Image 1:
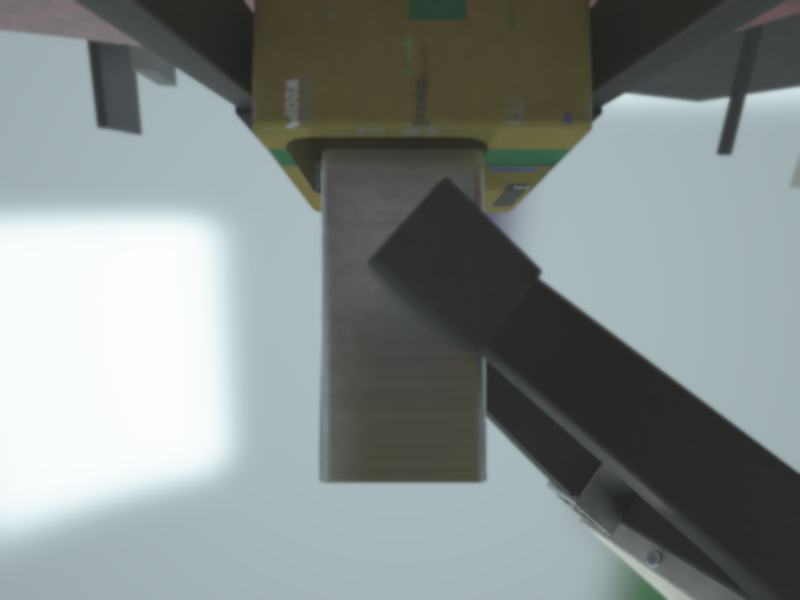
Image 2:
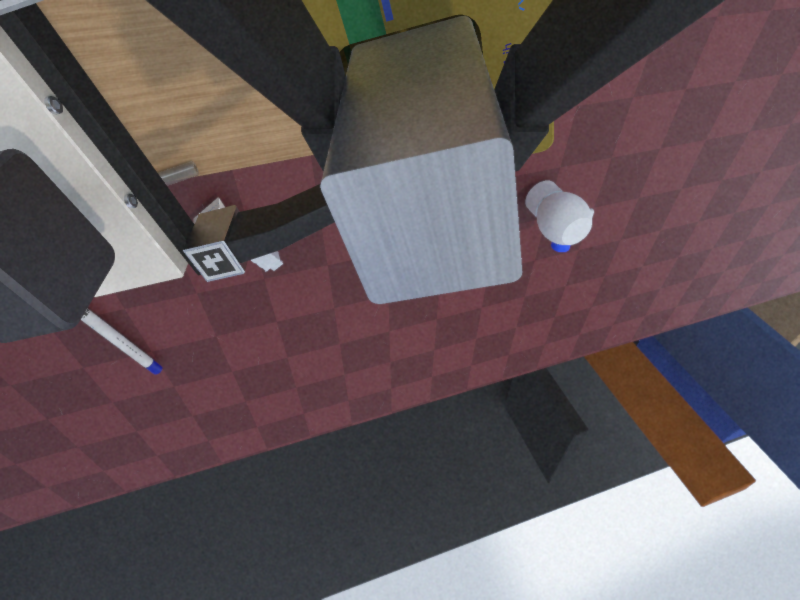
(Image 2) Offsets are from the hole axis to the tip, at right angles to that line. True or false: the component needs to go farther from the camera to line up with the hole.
True
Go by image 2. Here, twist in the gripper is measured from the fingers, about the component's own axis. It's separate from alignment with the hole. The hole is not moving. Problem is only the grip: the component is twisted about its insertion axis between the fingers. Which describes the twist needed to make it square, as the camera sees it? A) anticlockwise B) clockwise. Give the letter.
B
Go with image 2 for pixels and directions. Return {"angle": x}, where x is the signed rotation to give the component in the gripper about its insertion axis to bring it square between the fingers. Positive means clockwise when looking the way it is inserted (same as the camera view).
{"angle": 13.3}
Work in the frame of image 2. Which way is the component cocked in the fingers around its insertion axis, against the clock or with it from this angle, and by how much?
Against the clock, 13.3°
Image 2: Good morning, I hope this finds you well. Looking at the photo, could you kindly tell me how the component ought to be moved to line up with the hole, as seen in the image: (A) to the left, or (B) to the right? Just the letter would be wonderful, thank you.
A
